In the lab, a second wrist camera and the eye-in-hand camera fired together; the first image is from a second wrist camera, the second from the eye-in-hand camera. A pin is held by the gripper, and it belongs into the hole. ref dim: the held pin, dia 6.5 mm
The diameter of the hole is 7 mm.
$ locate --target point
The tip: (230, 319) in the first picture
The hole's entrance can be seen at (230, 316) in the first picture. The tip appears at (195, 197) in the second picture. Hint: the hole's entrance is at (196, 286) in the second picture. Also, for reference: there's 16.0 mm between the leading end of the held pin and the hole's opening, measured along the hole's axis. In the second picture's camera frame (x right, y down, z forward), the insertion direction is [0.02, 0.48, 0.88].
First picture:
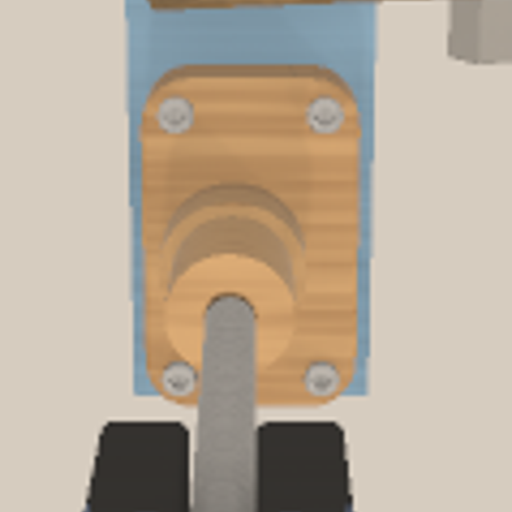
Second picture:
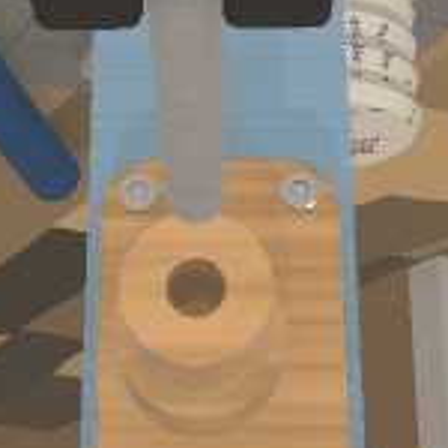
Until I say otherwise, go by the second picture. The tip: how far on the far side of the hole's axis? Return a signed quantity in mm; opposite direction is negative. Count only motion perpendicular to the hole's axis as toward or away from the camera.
5
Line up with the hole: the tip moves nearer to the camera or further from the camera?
Nearer
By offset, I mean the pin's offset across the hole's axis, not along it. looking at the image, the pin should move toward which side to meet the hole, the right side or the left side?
the left side
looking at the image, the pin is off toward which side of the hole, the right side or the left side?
the right side
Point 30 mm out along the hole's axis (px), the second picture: (188, 202)
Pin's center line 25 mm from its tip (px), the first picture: (227, 392)
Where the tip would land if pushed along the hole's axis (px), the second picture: (198, 242)
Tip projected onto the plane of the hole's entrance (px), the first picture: (232, 280)
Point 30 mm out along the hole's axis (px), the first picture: (225, 398)
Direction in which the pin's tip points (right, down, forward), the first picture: [0.00, -0.31, 0.95]
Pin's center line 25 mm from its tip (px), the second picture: (190, 113)
